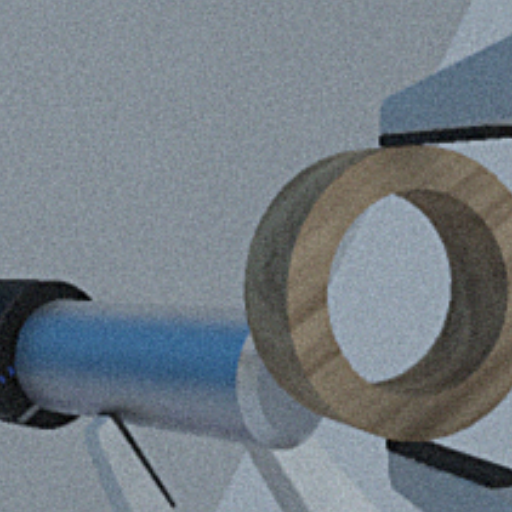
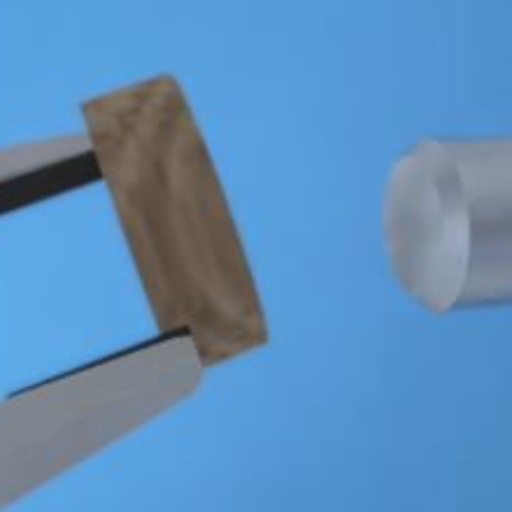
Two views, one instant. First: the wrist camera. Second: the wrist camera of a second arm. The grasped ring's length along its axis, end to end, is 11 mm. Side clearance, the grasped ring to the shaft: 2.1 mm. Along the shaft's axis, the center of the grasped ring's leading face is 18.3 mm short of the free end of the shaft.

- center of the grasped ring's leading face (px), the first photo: (367, 286)
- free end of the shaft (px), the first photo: (296, 380)
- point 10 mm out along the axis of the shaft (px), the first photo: (353, 387)
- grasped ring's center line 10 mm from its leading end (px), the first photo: (414, 292)
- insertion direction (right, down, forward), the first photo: [-0.60, 0.05, 0.80]
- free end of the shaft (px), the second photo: (411, 225)
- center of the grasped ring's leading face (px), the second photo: (217, 207)
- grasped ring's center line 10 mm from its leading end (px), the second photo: (137, 236)
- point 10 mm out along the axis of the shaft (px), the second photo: (328, 231)
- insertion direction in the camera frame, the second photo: [0.93, -0.02, 0.37]
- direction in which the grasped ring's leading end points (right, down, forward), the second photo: [0.92, -0.33, 0.21]
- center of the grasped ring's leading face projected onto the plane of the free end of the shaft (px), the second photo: (358, 199)
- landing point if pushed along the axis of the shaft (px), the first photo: (259, 284)
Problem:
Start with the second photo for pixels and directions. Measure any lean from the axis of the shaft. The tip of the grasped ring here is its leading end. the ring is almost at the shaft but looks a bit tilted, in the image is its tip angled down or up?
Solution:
its tip is angled up.
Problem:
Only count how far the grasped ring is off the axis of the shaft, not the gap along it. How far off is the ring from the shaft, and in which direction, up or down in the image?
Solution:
3 mm up
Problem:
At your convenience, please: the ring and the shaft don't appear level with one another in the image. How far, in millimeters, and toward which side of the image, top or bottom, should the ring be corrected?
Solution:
Toward the bottom, 3 mm
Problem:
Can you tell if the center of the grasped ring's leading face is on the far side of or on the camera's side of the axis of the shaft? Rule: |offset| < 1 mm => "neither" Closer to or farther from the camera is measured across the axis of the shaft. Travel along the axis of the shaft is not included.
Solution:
far side
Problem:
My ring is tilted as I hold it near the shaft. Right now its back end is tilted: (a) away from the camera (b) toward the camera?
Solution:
a
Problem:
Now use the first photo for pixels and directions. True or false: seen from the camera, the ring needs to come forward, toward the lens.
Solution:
False
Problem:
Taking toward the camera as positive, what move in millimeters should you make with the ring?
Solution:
-8 mm
